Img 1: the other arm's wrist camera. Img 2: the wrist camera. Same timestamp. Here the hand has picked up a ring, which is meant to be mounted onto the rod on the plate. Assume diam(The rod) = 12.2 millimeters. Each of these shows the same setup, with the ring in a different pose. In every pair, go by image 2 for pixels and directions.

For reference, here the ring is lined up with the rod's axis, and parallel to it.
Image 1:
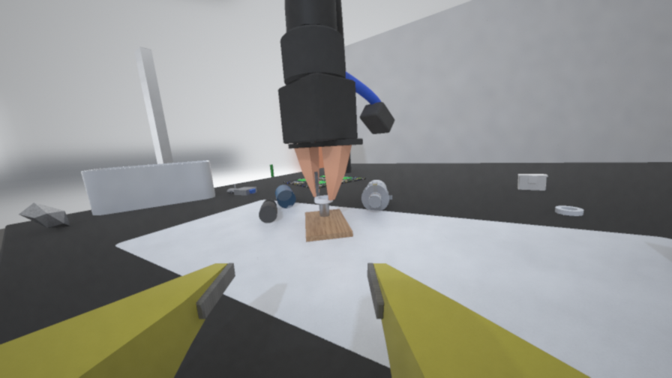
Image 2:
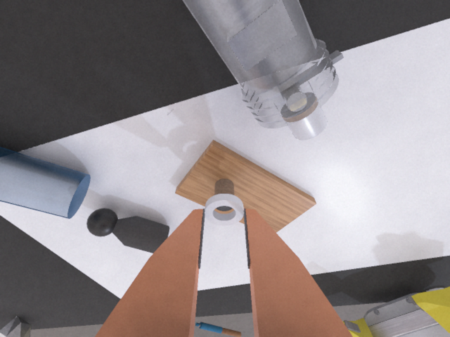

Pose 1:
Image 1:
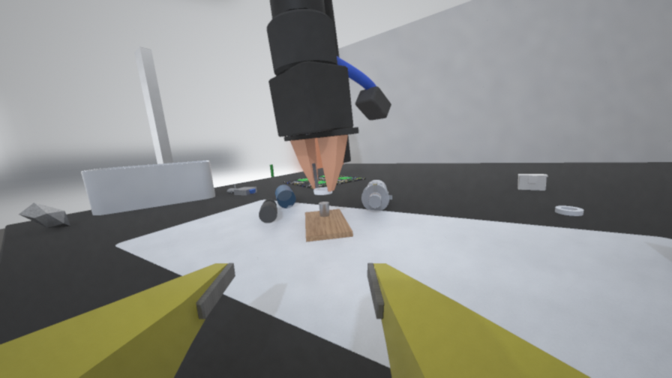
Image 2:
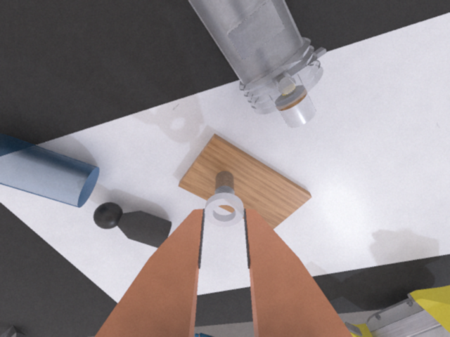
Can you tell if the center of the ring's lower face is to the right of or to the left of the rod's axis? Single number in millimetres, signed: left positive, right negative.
0.1
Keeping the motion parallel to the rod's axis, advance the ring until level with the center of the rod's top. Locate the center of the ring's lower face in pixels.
[224, 193]

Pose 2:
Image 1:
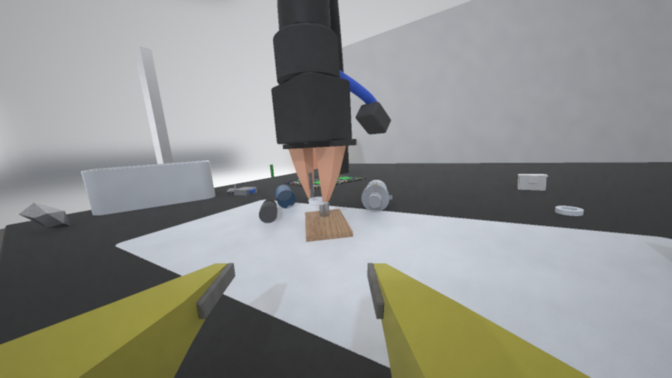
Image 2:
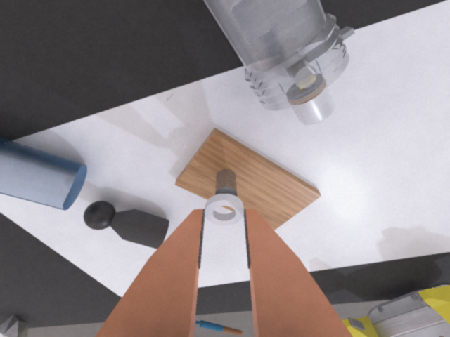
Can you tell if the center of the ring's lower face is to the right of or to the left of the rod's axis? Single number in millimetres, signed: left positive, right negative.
1.0
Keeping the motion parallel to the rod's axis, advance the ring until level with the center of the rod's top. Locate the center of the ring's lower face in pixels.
[224, 204]

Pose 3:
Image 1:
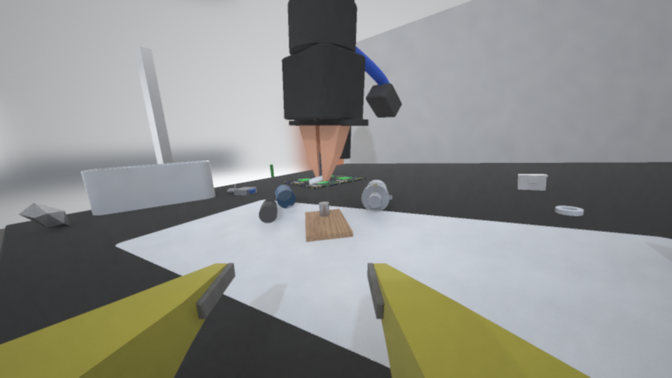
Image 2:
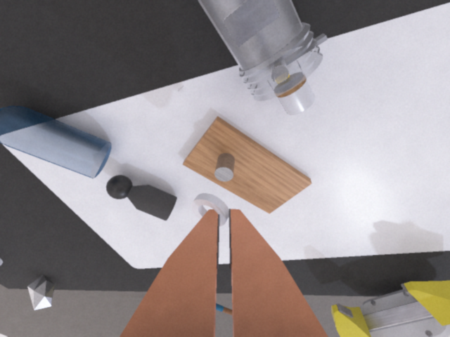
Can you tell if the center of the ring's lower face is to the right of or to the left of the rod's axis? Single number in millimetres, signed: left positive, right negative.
3.4
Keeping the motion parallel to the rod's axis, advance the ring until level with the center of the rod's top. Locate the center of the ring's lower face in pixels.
[218, 177]

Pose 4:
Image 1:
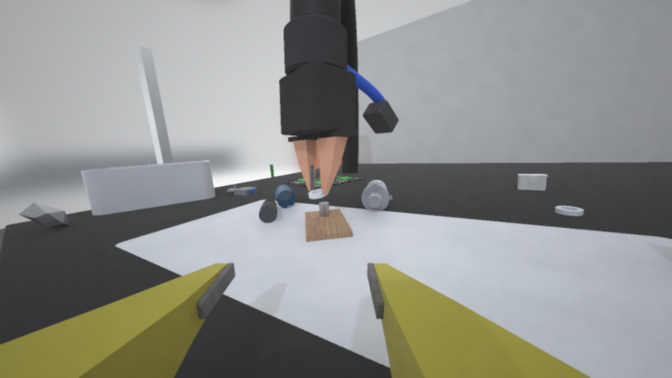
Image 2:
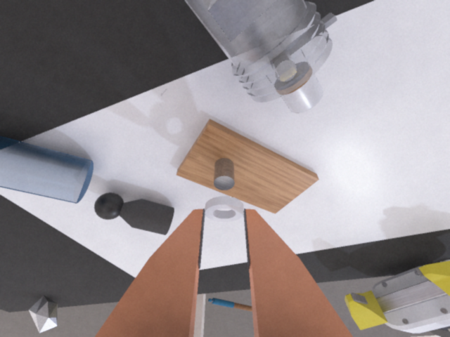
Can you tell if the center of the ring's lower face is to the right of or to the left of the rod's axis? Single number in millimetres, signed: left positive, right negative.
-0.2
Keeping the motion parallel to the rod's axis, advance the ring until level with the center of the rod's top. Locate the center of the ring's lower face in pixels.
[224, 191]

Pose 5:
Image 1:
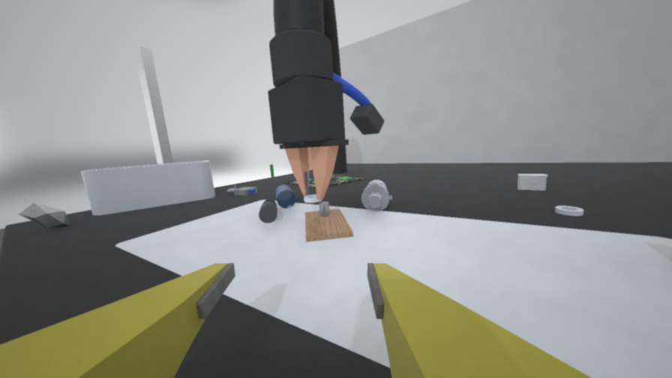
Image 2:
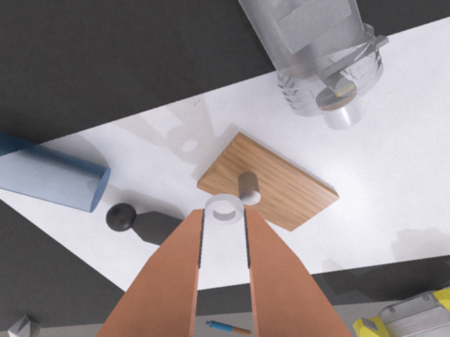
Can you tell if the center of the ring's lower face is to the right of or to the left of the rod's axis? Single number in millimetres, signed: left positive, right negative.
14.6
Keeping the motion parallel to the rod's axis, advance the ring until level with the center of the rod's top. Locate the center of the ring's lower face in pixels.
[224, 204]
